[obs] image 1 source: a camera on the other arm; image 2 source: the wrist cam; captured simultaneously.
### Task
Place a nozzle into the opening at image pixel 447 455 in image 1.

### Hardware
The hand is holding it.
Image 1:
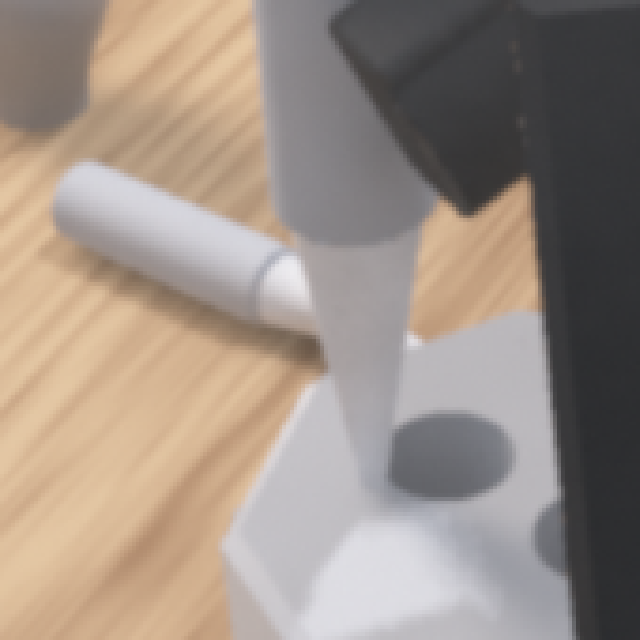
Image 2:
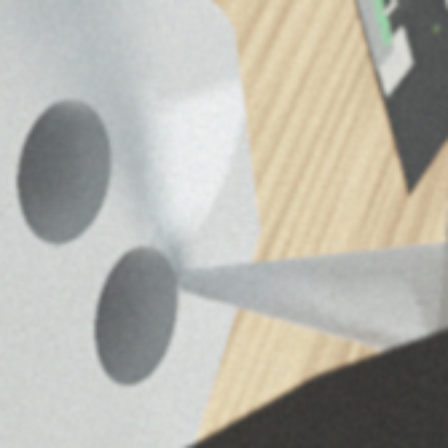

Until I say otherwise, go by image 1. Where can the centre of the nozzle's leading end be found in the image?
(373, 482)
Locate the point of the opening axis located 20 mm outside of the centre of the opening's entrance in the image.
(440, 276)
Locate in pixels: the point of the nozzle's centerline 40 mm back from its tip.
(348, 98)
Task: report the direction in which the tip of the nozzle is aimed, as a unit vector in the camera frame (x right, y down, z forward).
[0.02, 0.73, 0.68]
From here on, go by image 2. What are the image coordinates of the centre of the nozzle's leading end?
(187, 281)
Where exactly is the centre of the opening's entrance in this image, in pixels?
(137, 314)
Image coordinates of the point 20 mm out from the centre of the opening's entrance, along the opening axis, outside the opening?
(326, 336)
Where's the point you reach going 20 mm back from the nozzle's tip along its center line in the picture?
(369, 296)
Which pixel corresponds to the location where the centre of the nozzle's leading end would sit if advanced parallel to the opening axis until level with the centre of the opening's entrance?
(185, 280)
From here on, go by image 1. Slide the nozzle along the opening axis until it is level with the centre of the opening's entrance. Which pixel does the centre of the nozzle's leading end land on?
(373, 483)
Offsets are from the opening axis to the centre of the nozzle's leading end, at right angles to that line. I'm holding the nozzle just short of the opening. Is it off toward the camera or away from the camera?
It's off toward the camera.
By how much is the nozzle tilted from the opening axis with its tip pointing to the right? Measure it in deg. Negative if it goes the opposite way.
0
